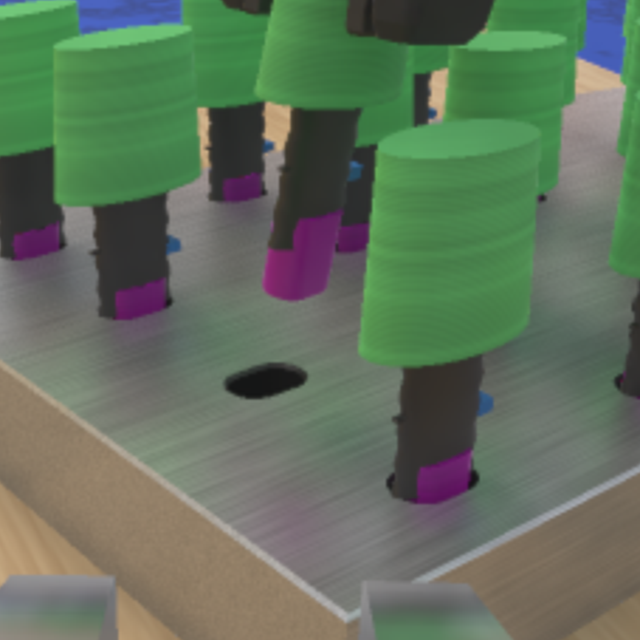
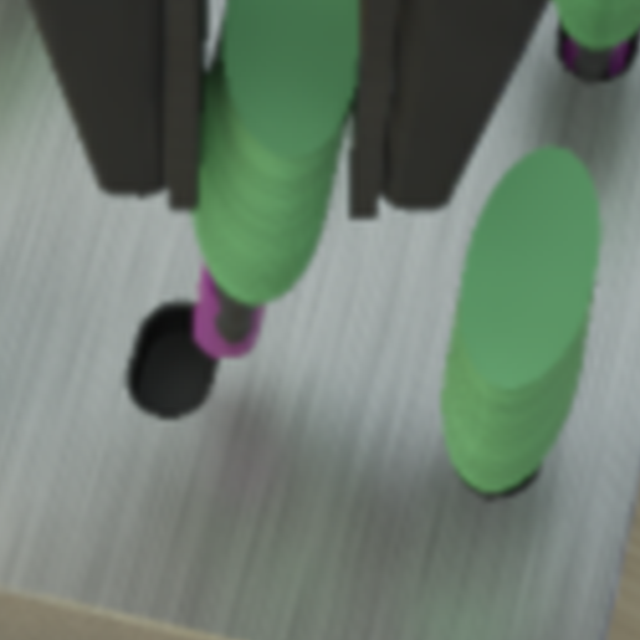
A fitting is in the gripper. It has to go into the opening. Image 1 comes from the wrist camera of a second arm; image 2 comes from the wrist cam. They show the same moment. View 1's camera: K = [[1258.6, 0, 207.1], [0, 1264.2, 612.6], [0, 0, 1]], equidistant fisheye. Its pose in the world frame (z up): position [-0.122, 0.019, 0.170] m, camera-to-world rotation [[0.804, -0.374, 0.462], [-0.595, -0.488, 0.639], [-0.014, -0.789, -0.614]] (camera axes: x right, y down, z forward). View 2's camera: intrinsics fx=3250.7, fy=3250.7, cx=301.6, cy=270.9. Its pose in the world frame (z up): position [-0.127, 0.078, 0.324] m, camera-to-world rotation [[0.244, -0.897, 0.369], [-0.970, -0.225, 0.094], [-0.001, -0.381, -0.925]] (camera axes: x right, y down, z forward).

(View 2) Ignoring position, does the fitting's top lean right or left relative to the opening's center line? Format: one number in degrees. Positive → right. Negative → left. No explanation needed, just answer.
+8
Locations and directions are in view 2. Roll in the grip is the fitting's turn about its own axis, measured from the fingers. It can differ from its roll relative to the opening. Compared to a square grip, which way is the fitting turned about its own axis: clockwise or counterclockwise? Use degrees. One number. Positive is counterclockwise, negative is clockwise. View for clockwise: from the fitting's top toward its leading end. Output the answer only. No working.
0
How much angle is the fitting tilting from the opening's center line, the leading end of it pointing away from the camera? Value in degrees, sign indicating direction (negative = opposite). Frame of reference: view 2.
-4
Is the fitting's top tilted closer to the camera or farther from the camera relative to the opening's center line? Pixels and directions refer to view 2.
Farther
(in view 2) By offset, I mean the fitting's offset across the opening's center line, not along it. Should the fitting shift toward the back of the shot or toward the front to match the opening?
Toward the back
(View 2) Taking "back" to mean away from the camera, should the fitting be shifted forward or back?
back
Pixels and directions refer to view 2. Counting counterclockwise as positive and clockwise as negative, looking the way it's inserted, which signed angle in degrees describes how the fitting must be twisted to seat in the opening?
-12°
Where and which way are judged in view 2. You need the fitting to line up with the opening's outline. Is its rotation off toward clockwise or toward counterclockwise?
It's off toward counterclockwise.
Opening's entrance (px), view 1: (266, 380)
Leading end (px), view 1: (294, 288)
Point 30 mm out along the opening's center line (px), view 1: (268, 84)
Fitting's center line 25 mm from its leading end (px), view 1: (342, 27)
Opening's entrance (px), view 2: (174, 359)
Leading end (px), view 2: (227, 313)
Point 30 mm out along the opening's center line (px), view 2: (156, 184)
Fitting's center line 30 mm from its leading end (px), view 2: (280, 84)
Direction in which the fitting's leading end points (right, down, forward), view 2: [-0.12, 0.45, 0.88]
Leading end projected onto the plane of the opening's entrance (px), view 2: (231, 373)
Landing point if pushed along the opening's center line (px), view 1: (292, 395)
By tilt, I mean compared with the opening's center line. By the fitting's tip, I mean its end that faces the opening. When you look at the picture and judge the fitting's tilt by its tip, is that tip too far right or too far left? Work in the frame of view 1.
The tip is too far left.
